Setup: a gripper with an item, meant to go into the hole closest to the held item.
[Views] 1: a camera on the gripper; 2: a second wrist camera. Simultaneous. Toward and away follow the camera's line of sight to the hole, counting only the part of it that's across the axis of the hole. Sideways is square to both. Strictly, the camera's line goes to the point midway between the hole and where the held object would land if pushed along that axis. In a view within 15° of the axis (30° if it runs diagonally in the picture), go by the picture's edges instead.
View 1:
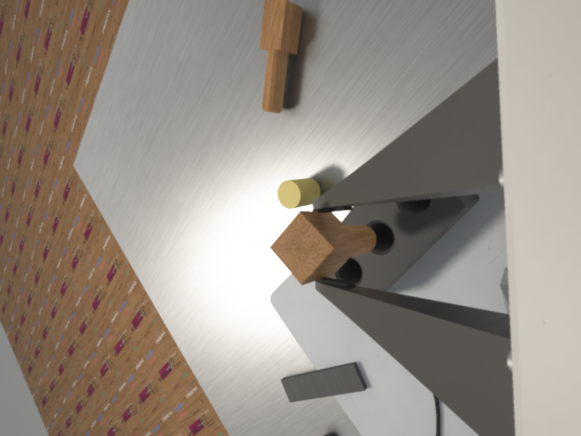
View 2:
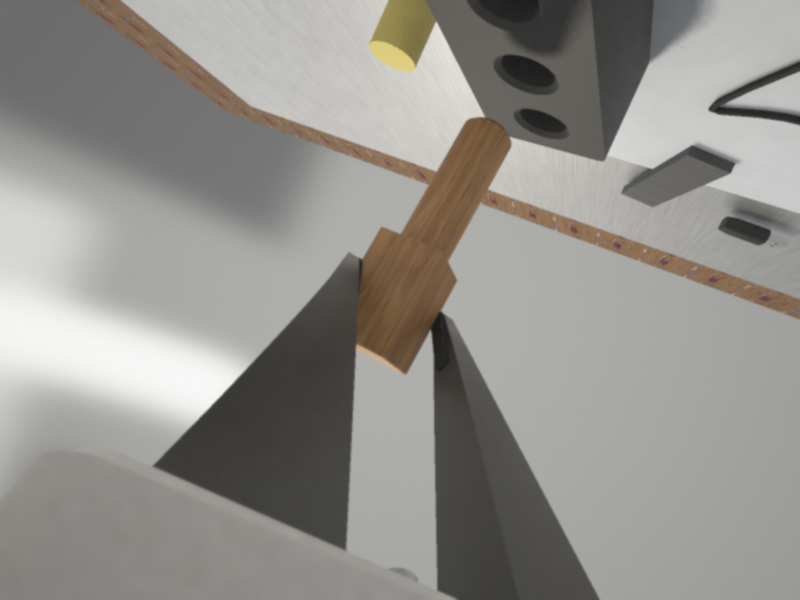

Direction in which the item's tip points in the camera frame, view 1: [0.48, 0.01, 0.88]
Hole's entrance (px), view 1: (378, 237)
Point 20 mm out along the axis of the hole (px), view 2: (501, 128)
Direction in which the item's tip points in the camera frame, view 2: [0.48, -0.86, 0.18]
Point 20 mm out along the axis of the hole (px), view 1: (365, 243)
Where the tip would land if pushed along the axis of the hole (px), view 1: (377, 232)
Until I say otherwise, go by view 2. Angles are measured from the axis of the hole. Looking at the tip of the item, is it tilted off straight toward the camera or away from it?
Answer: Away
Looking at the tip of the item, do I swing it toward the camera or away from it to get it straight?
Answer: Toward
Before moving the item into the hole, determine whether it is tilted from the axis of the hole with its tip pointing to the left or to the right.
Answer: Right
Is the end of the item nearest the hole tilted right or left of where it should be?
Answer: right
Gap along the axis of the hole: 23 mm
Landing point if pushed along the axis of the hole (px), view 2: (517, 70)
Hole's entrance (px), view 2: (525, 75)
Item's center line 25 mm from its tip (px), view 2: (456, 190)
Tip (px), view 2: (490, 131)
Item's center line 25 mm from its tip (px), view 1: (349, 241)
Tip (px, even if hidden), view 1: (363, 239)
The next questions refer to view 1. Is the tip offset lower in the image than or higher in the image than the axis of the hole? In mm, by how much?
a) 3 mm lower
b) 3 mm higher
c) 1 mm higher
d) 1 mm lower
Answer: b
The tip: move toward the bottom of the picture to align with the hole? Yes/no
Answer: Yes
